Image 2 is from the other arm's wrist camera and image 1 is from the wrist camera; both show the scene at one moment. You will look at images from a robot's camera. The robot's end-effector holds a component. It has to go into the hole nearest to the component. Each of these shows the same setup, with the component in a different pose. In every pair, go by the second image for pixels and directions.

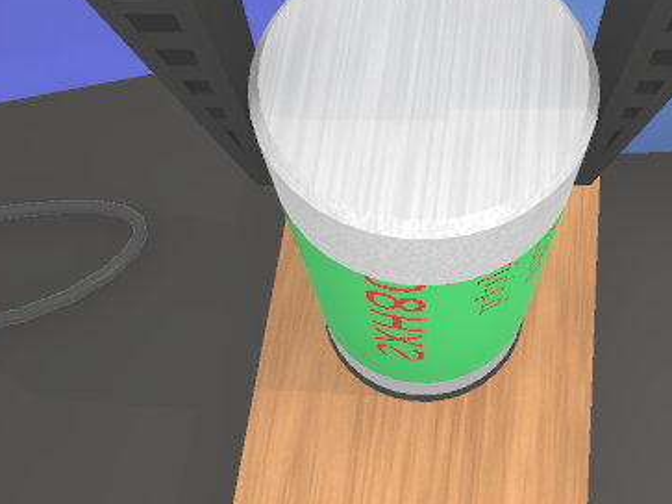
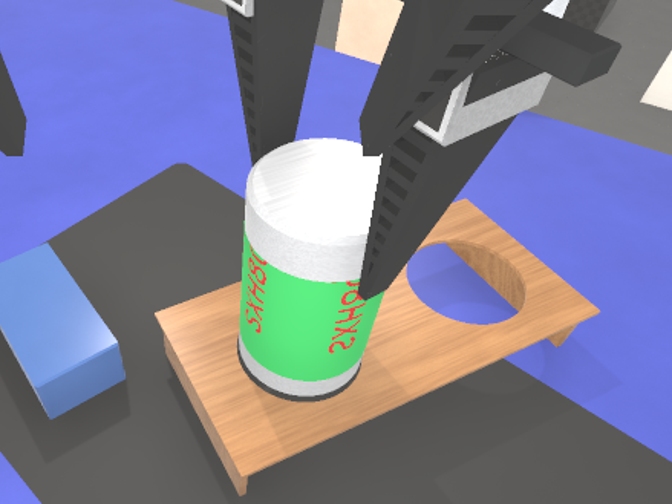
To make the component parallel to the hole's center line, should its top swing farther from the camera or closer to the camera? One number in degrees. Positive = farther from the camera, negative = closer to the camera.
0

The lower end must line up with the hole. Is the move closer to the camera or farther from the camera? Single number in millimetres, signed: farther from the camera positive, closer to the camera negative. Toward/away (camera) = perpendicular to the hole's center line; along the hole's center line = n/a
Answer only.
0.0

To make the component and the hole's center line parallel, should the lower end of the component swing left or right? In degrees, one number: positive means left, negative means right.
0

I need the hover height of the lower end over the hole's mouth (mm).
1.6 mm

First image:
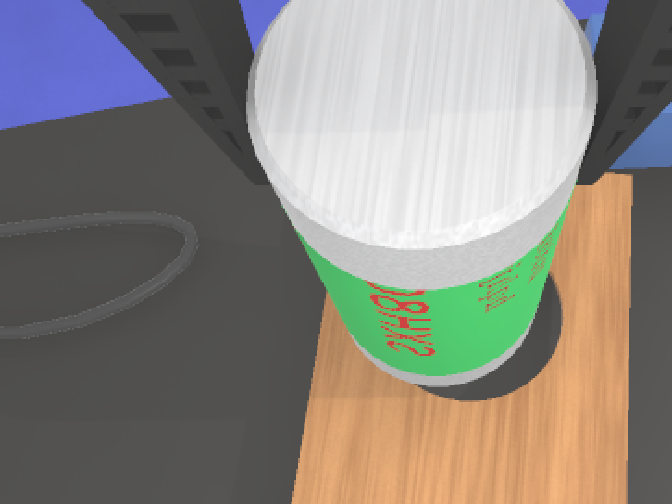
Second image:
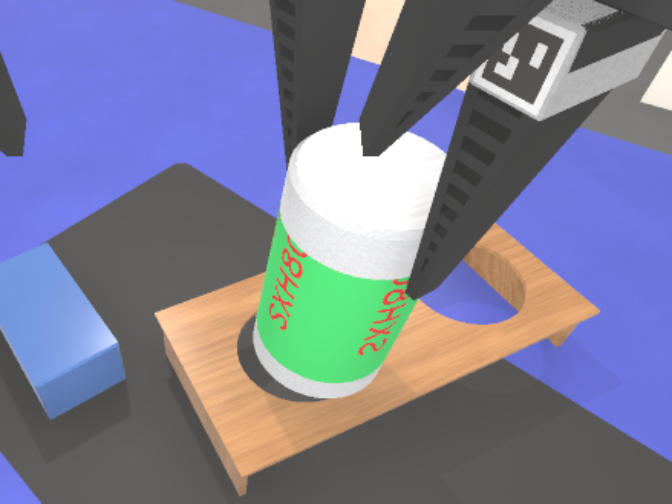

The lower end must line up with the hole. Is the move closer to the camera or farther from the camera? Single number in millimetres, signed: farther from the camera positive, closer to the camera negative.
+5.9

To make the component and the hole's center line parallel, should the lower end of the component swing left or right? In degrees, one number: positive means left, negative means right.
-4

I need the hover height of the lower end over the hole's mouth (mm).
13.1 mm

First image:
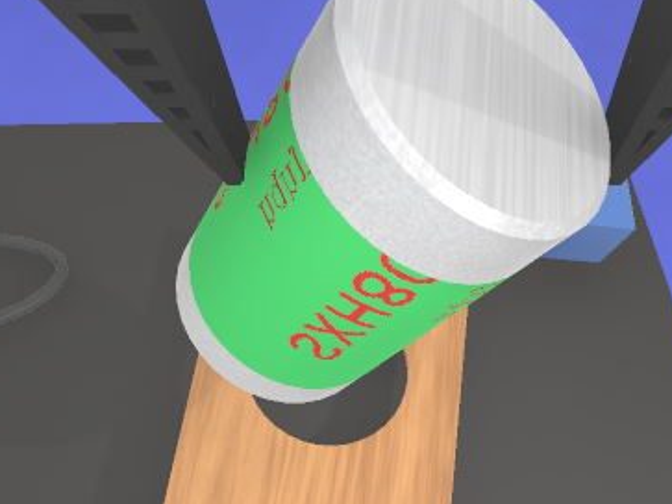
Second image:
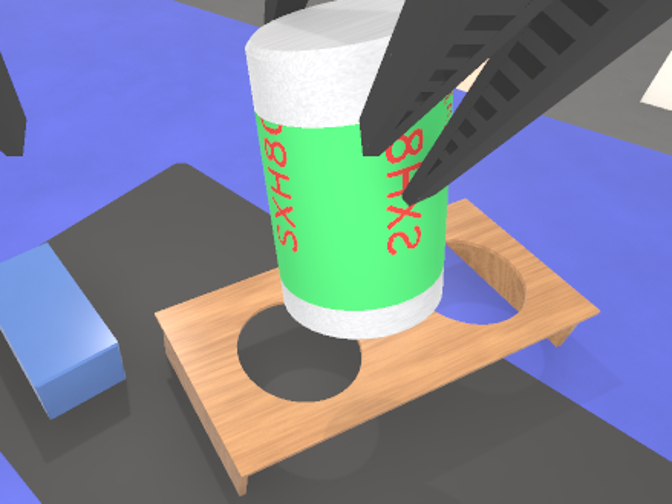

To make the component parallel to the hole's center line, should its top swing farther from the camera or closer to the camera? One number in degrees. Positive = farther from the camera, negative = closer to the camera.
-9

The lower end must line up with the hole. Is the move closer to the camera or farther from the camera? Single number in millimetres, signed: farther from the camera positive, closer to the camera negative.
+10.2

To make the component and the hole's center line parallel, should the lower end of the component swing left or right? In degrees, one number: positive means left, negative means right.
+14

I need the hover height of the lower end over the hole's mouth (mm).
55.5 mm
